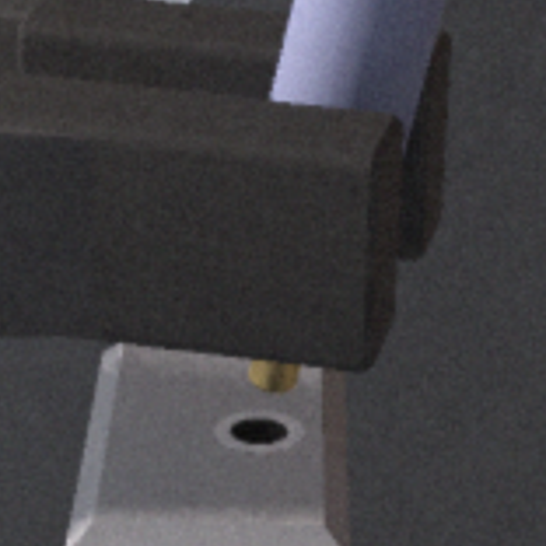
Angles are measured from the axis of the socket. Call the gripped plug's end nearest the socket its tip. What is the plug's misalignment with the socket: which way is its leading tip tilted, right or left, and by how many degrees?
Left, 11 degrees
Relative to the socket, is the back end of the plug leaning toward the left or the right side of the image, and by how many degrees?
Toward the right side, 11 degrees
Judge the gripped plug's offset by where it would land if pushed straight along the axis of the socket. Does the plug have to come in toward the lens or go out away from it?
out
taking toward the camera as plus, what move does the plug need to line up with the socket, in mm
-1.8 mm
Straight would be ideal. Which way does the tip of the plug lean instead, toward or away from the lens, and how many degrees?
Away from the lens, 2°
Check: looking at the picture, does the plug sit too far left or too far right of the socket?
Too far right
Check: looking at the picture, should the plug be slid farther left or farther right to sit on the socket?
Farther left
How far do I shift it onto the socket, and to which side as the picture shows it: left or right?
0.8 mm to the left
